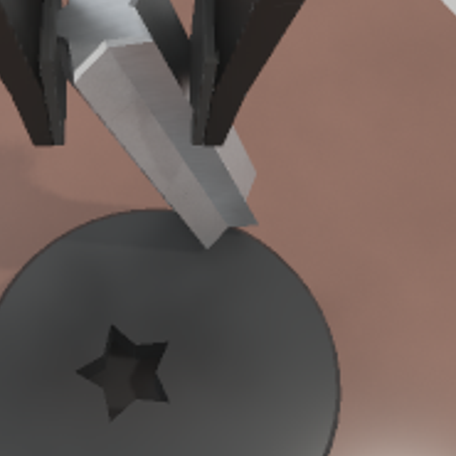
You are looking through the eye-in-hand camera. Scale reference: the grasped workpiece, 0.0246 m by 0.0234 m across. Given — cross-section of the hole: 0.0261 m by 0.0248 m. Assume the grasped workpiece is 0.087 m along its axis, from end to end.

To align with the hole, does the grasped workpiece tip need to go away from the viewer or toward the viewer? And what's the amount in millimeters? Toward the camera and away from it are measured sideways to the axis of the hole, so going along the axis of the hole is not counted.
49 mm toward

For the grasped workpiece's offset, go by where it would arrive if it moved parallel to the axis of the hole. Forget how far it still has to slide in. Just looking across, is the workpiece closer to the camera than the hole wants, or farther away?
farther away

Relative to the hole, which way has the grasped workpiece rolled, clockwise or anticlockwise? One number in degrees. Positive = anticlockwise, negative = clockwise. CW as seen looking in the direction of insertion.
0.0

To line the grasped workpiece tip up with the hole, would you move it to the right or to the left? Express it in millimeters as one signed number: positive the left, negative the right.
16

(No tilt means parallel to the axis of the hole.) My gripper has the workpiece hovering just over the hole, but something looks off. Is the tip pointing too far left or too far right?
Too far right.

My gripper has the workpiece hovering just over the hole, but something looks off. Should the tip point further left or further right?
Further left.

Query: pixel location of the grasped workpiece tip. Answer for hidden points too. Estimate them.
(220, 206)

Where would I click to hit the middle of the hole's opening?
(126, 371)

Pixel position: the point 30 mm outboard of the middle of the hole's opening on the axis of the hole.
(126, 344)

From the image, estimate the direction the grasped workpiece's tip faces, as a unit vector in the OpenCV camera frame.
[0.36, 0.29, 0.89]

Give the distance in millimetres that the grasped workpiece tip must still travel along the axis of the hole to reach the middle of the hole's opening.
Hard to tell when looking along the axis: probably 0 to 10 mm. A look from the side would settle it.

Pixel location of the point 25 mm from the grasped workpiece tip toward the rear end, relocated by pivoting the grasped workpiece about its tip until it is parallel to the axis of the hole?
(232, 163)

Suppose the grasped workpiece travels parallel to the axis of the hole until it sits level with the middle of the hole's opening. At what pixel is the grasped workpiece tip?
(218, 212)

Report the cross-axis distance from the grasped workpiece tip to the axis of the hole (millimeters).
52
